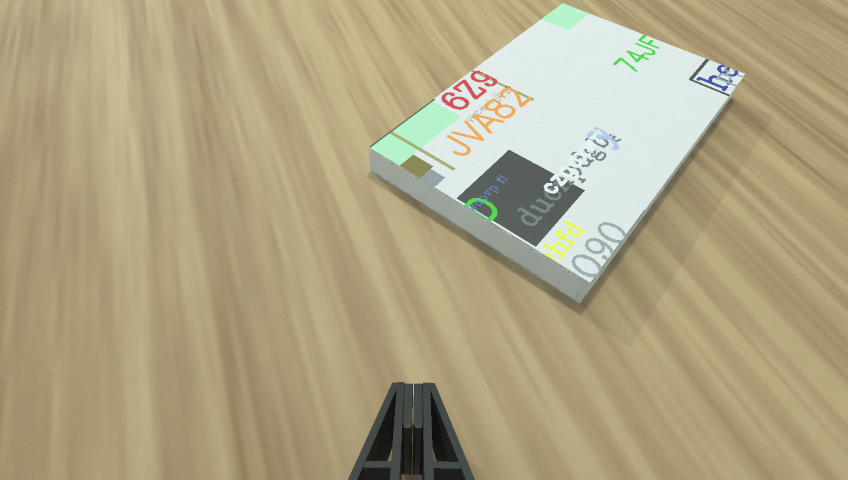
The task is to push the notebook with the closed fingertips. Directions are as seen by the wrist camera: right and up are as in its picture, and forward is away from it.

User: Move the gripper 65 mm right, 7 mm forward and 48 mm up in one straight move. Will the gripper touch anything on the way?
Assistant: No.

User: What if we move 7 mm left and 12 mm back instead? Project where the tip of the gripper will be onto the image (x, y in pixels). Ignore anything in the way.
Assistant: (380, 423)
